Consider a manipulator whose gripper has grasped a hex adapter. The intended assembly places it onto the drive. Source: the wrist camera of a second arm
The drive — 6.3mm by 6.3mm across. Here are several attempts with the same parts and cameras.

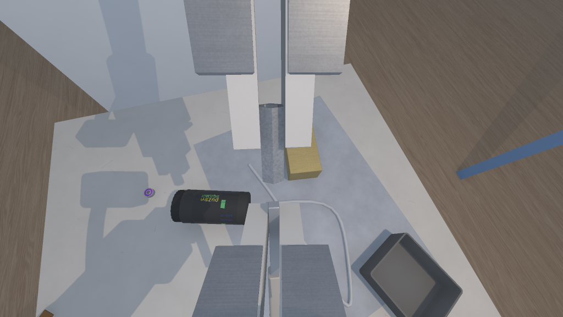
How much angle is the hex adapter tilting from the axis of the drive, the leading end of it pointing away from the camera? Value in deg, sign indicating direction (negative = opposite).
0

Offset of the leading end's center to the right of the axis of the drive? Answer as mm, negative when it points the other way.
0.0

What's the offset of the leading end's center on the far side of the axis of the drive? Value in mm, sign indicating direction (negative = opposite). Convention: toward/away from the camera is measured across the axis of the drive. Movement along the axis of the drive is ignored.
0.0

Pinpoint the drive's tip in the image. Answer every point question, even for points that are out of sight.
[273, 204]

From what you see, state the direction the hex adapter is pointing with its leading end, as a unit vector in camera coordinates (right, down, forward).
[0.00, 0.92, 0.40]

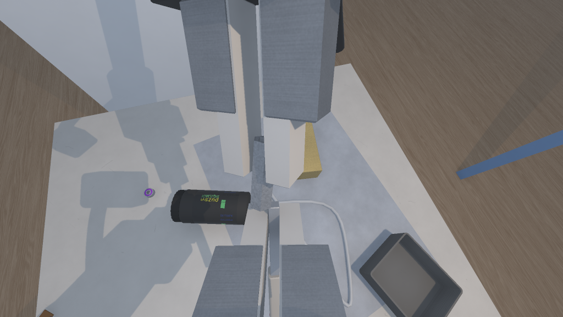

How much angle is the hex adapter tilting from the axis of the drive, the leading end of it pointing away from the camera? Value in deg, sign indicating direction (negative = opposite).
-1

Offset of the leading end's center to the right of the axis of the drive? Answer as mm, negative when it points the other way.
-7.2

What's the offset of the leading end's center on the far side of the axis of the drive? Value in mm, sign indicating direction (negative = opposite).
-1.0

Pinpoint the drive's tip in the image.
[273, 204]

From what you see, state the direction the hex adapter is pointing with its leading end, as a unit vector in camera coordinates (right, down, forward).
[-0.11, 0.92, 0.38]

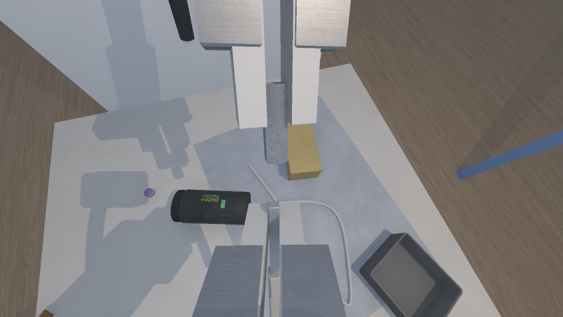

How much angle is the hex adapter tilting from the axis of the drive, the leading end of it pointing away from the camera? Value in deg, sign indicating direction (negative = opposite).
0

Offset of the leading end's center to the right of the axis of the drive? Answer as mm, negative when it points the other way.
+2.0

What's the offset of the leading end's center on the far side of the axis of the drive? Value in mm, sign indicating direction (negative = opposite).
+2.1

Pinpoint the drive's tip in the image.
[273, 204]

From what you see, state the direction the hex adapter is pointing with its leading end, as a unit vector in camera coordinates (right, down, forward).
[0.01, 0.92, 0.40]

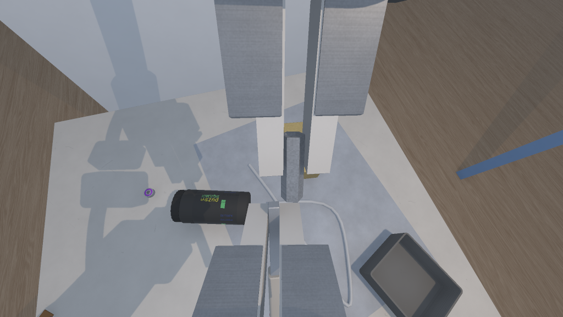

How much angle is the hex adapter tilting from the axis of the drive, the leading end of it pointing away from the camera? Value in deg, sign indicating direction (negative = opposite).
-1

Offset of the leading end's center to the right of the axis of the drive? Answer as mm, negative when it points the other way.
+10.5

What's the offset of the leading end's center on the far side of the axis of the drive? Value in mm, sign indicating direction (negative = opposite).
+5.1

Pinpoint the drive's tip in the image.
[273, 204]

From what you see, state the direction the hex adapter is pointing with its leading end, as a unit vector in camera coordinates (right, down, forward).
[0.00, 0.92, 0.39]

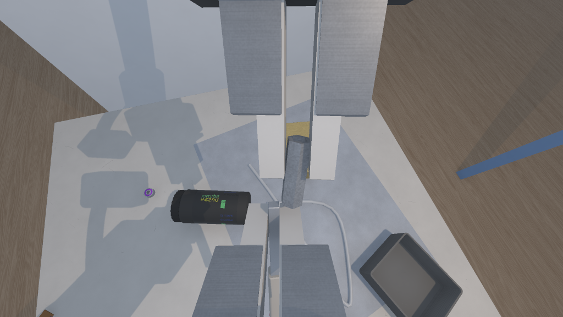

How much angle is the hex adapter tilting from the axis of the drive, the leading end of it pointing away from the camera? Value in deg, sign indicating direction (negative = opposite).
+1

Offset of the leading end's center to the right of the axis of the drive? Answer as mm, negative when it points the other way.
+10.0

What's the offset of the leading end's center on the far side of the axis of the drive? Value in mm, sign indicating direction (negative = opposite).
+0.8

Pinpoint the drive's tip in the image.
[273, 204]

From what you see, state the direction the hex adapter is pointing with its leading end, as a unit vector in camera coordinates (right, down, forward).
[-0.09, 0.91, 0.41]

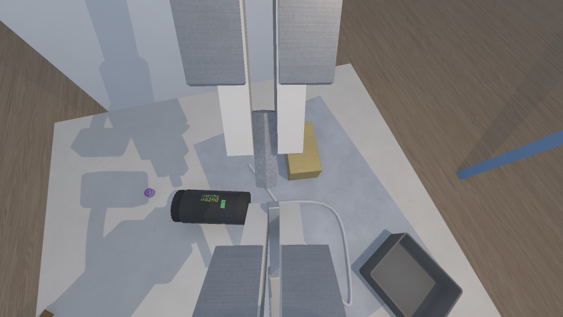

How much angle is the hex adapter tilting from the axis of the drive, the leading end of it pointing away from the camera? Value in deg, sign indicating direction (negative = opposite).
-5

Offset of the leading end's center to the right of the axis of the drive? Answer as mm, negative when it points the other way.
-3.6

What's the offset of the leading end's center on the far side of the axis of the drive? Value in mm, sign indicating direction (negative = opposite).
0.0

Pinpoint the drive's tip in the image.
[273, 204]

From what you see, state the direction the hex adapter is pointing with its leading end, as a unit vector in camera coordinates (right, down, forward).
[0.00, 0.95, 0.32]

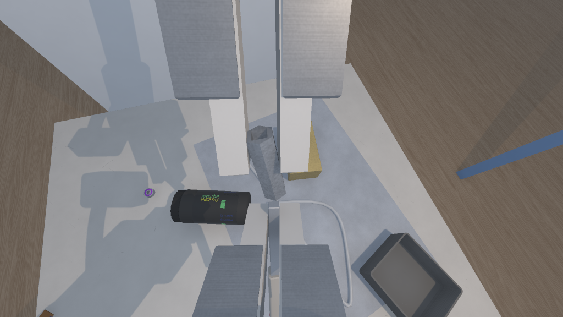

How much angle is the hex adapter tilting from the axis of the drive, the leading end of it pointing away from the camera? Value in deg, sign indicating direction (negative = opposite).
+19

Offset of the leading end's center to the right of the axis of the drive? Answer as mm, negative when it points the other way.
+1.0

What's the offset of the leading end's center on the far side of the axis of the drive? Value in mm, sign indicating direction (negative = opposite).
-3.0

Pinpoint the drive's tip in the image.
[273, 204]

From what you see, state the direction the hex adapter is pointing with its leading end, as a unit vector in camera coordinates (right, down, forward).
[0.14, 0.72, 0.68]

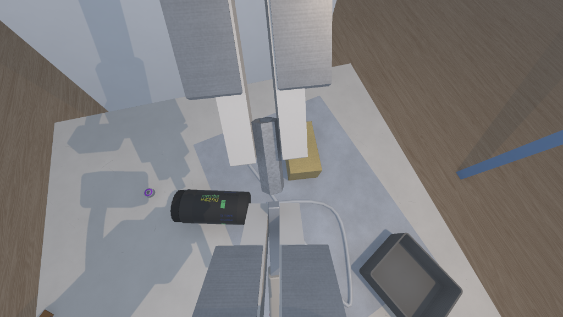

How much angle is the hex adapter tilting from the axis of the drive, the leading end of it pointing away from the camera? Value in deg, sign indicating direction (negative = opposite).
0

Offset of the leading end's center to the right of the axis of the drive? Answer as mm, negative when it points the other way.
0.0

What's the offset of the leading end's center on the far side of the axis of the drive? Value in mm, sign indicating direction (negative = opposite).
+0.1

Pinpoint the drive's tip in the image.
[273, 204]

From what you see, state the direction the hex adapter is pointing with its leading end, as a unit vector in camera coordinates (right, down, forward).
[0.08, 0.91, 0.40]
